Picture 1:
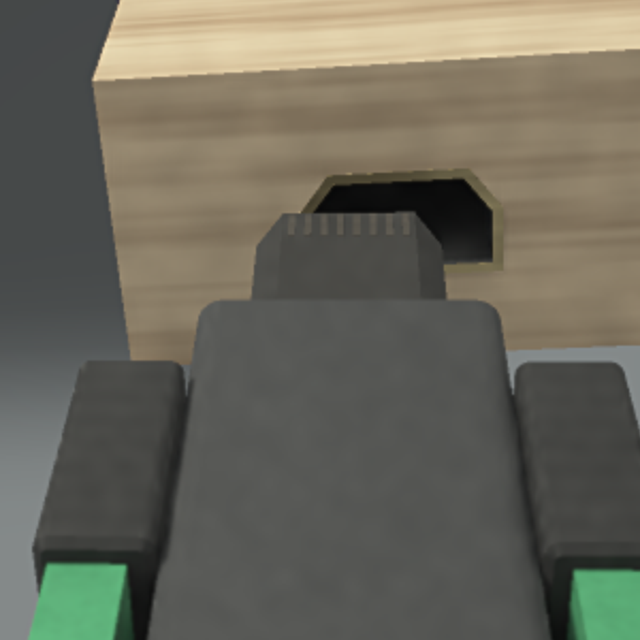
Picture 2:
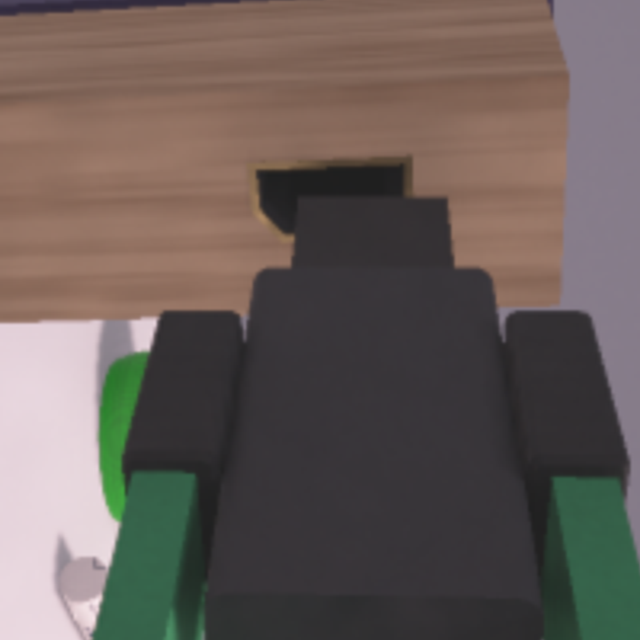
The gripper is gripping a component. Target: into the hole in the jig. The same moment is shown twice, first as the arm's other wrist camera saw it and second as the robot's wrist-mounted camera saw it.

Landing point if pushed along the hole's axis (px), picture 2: (373, 202)

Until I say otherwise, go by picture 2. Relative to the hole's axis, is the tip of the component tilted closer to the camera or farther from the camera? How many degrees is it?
Farther, 1°

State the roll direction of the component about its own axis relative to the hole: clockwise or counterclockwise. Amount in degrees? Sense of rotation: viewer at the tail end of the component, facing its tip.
Clockwise, 3°
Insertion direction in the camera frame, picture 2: [0.07, -0.54, 0.84]
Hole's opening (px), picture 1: (399, 224)
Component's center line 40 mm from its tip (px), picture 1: (348, 601)
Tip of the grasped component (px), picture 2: (372, 228)

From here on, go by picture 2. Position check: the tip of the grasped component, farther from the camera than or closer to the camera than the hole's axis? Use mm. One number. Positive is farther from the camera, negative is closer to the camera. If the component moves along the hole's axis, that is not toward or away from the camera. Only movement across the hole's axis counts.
0.0

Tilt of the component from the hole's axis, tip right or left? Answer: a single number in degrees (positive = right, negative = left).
0
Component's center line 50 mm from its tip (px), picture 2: (371, 613)
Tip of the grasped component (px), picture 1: (348, 252)
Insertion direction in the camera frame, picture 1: [0.05, -0.51, 0.86]
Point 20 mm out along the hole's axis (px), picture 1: (410, 356)
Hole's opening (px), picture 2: (332, 200)

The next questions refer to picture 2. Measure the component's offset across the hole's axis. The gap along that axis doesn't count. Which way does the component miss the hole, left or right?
right

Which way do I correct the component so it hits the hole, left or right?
left
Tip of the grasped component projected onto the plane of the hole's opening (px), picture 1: (348, 222)

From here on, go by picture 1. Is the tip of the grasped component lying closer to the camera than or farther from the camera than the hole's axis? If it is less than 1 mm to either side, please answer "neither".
neither
